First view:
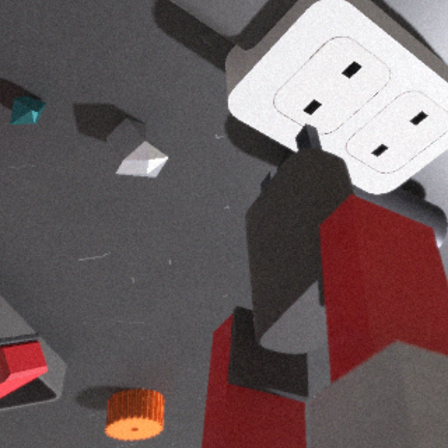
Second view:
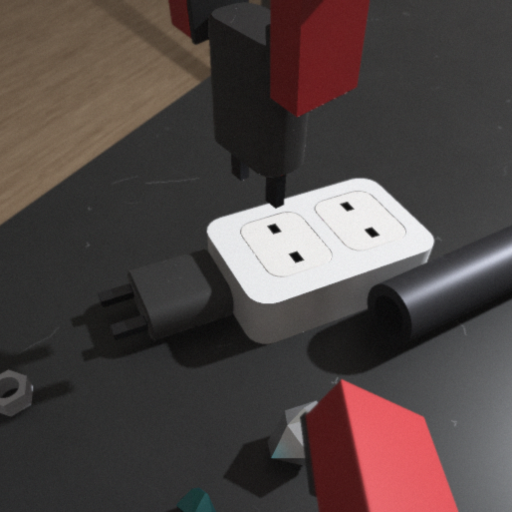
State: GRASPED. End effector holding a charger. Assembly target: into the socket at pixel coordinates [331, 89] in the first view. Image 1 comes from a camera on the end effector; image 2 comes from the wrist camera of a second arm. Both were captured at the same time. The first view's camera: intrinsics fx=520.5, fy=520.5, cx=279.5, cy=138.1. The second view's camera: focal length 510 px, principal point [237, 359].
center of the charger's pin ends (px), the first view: [287, 155]
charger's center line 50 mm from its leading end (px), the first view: [313, 294]
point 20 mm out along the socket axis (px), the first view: [342, 122]
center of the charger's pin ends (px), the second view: [256, 189]
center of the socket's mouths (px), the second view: [285, 242]
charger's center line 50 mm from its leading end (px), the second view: [259, 46]
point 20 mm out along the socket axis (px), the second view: [288, 206]
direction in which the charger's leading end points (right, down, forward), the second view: [0.01, 0.61, 0.79]
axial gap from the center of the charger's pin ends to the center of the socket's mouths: 41 mm
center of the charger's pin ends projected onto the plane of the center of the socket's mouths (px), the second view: [254, 269]
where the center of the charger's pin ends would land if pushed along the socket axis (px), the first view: [273, 81]
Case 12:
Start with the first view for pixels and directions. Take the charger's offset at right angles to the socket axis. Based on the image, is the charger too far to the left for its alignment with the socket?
Yes
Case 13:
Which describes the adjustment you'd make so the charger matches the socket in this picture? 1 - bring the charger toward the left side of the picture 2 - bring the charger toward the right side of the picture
2
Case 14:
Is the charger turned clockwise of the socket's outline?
No.
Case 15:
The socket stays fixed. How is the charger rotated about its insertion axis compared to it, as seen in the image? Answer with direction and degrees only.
counterclockwise 11 degrees
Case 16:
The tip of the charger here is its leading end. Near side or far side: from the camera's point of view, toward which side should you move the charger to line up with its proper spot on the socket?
Far side
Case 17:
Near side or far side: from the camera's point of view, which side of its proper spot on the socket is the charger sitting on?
Near side
